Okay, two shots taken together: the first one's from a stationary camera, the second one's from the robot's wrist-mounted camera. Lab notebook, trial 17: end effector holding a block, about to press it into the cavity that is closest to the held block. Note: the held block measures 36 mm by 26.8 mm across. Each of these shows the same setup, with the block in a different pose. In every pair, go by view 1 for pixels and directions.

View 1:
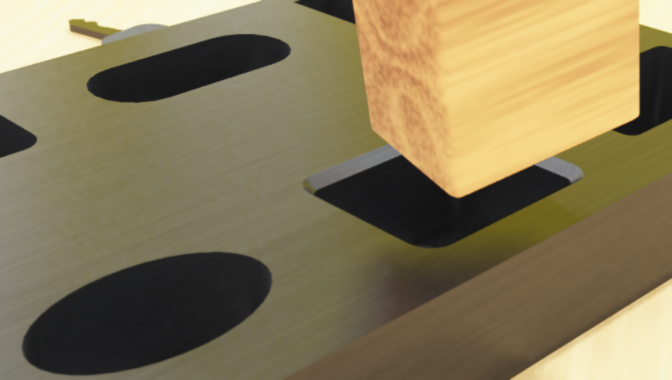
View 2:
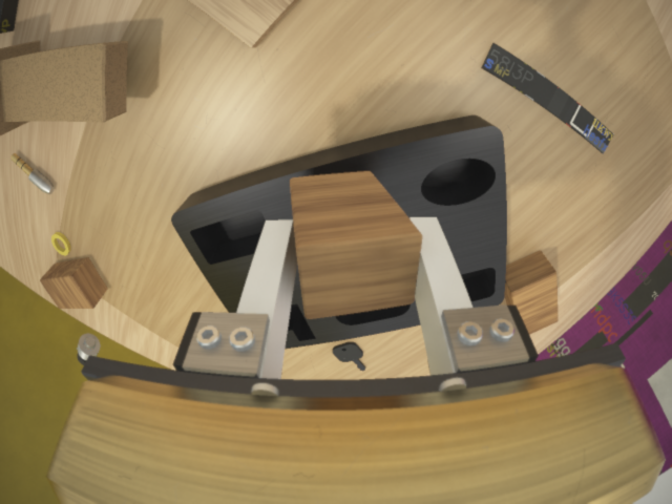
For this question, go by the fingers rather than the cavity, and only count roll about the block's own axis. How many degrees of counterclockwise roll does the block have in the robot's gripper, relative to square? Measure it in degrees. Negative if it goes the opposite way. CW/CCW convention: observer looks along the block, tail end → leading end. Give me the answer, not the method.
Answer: 0
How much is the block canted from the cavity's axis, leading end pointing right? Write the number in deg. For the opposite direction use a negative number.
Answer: 7
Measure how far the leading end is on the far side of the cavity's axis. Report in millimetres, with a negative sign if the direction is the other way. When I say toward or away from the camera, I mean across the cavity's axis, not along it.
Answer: -9
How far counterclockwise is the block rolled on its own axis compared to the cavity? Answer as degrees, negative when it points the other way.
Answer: -15
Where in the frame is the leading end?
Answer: (502, 123)
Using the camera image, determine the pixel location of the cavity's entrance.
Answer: (444, 178)
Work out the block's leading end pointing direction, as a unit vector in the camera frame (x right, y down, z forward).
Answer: [0.14, 0.81, 0.57]

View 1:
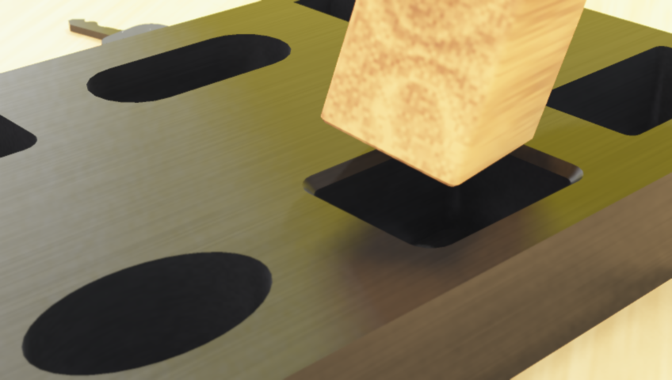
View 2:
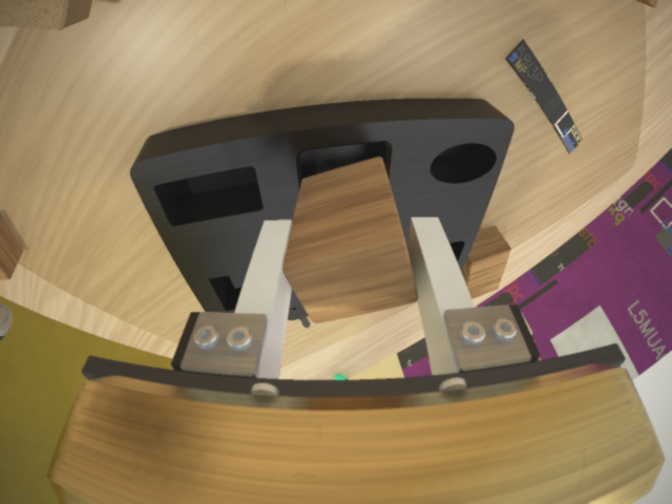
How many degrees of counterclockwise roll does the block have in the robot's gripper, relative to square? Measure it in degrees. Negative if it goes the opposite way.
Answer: 16
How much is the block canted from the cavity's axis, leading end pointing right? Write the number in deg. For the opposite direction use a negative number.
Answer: -16
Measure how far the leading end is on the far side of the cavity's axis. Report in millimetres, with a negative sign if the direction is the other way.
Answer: 2
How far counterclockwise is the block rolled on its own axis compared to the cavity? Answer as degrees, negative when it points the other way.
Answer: 16
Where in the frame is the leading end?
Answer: (430, 130)
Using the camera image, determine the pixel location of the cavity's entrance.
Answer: (444, 178)
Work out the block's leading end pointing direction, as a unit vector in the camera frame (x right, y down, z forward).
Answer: [-0.28, 0.86, 0.43]
